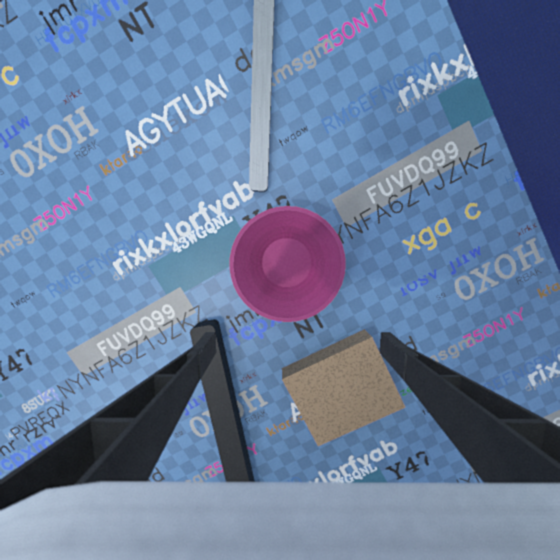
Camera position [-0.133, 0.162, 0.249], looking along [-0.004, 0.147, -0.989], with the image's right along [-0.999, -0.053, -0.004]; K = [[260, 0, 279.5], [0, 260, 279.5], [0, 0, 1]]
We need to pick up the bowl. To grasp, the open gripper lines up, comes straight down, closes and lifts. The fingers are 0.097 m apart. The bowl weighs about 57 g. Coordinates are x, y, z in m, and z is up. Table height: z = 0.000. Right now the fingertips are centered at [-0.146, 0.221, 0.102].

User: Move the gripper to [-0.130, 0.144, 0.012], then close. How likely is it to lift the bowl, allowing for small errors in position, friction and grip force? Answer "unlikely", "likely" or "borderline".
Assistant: unlikely
